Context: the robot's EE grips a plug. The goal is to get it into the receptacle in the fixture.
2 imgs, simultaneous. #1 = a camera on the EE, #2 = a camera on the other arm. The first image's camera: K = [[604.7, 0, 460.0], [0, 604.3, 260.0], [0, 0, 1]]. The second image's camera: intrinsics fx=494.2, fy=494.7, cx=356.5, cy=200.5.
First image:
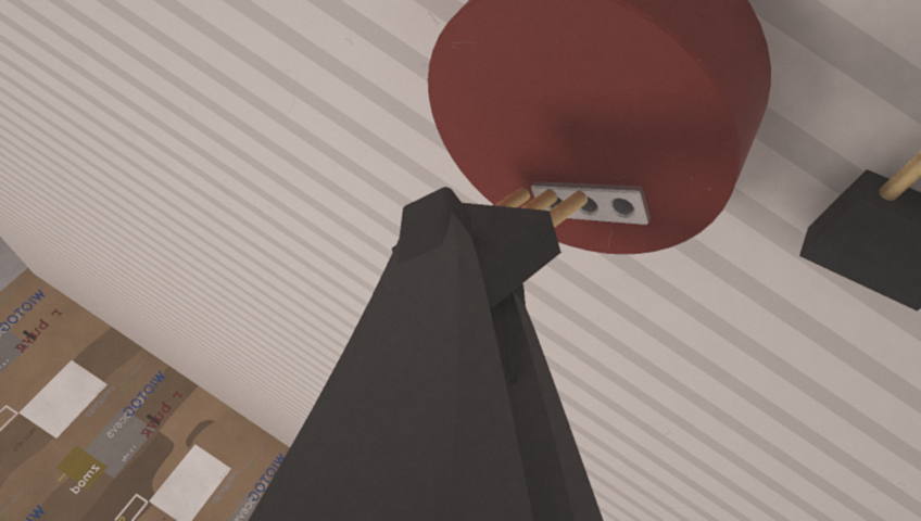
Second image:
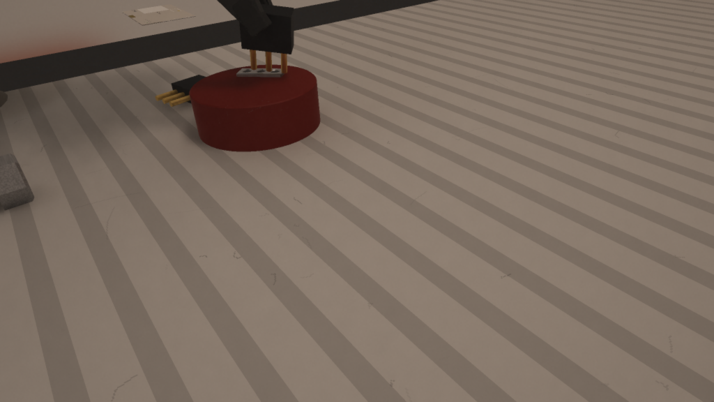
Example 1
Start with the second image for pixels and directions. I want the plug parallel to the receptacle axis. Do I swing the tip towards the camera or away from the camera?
towards
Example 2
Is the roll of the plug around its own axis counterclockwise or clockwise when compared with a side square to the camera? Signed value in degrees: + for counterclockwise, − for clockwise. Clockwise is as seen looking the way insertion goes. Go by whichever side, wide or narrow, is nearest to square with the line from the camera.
-11
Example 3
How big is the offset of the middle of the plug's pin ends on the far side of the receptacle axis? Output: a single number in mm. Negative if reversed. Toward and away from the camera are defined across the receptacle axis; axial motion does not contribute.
-6.1
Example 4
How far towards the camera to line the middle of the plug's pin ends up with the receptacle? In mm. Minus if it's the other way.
-6.1
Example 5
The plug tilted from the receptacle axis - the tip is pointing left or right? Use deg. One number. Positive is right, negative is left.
-5
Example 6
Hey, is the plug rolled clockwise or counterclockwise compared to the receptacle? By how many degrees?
7° counterclockwise
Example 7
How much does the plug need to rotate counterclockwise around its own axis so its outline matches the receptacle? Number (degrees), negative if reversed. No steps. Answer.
-7
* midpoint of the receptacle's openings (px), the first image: (586,205)
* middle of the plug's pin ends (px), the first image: (551,195)
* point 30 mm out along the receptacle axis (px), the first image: (524,313)
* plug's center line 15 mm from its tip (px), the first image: (504,228)
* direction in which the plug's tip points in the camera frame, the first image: [0.70, -0.50, 0.50]
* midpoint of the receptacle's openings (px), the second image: (260,70)
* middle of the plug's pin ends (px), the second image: (269,70)
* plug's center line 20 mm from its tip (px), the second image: (267,35)
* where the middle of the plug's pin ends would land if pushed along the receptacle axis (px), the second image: (269,73)
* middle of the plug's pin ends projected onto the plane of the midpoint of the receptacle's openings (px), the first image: (555,189)
